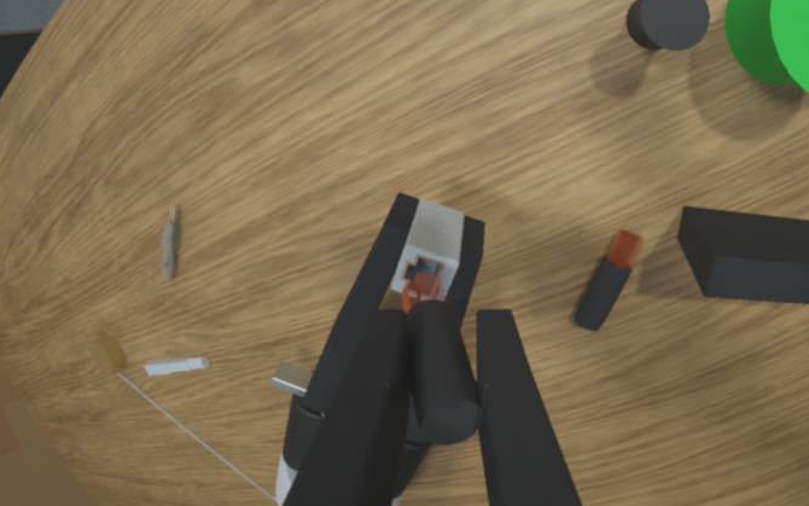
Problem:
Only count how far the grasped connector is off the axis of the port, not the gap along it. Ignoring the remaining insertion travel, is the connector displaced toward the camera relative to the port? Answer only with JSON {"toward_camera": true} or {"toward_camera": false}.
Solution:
{"toward_camera": true}

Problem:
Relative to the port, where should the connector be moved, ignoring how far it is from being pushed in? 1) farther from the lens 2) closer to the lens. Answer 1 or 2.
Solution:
1

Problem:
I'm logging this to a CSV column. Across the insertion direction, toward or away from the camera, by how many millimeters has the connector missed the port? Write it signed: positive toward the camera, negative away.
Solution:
2.2

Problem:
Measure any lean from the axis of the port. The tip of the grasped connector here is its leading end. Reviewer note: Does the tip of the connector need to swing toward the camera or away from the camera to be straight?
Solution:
The tip needs to swing 4° toward the camera.

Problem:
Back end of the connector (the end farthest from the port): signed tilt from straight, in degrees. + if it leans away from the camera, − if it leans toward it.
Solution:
-4°

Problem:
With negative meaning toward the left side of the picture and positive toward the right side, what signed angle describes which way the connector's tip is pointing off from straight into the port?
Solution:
-13°

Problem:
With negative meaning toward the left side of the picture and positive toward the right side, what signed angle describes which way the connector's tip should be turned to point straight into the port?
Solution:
+13°
